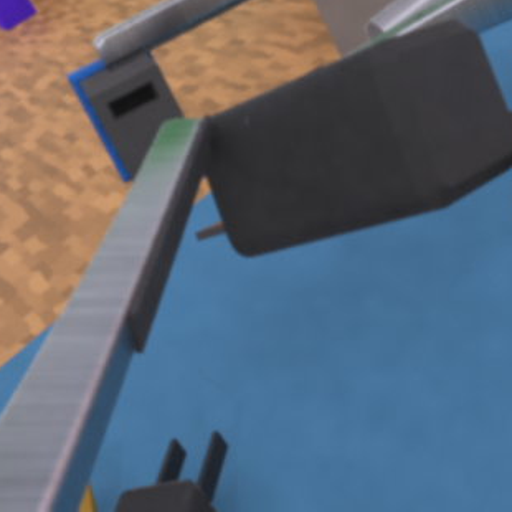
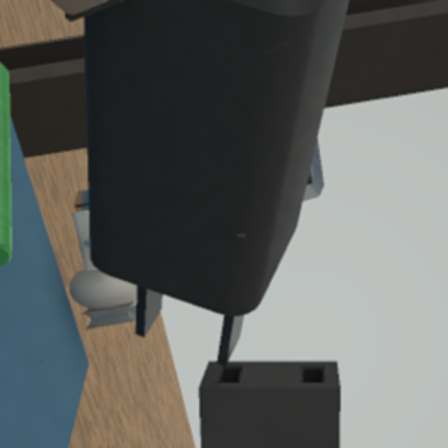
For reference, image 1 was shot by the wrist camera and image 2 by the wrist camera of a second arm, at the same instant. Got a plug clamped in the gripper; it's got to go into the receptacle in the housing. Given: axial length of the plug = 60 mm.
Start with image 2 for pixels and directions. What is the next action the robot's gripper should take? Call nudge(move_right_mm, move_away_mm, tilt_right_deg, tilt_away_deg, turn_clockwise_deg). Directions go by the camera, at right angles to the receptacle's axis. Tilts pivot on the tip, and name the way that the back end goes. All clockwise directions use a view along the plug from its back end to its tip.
nudge(12.3, 0.5, -7, 33, -13)
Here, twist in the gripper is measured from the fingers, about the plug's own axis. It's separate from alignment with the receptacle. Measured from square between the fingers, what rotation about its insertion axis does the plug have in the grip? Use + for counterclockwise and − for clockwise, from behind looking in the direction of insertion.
30°
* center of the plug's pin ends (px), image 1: (196, 195)
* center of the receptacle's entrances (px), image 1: (150, 132)
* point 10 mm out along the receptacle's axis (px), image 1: (159, 145)
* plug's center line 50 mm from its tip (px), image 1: (405, 123)
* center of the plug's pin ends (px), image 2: (188, 337)
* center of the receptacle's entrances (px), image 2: (271, 373)
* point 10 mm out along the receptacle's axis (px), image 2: (270, 310)
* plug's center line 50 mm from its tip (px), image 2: (223, 17)
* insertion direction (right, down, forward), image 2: [0.00, 0.96, 0.28]
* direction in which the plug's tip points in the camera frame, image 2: [-0.18, 0.65, 0.74]
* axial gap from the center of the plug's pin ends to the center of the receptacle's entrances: 6.3 mm
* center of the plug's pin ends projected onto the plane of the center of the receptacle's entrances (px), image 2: (190, 377)
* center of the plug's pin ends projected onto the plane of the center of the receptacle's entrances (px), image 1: (189, 186)
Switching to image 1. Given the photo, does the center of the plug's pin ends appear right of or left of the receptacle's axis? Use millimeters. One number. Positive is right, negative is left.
6.6
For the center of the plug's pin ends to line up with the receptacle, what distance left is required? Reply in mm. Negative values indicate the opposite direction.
6.6
